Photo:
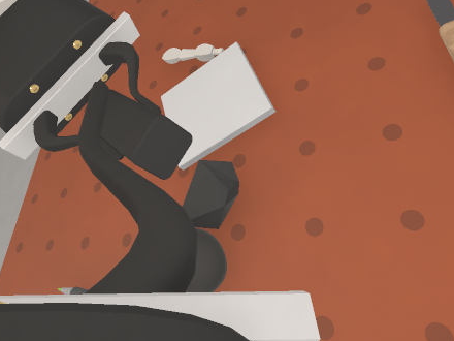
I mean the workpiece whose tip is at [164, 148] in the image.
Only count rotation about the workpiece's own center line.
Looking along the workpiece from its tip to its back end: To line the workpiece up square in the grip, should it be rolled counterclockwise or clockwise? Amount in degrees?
9° clockwise
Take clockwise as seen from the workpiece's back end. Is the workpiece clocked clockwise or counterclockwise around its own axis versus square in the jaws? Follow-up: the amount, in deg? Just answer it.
9° clockwise
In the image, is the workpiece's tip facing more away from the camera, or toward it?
Toward
